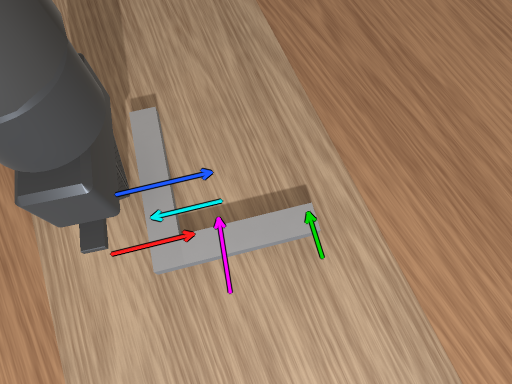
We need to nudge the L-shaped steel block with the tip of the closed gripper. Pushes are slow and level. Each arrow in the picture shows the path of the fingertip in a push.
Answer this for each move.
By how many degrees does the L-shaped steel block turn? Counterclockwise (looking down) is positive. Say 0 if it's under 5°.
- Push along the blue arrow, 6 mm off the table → -25
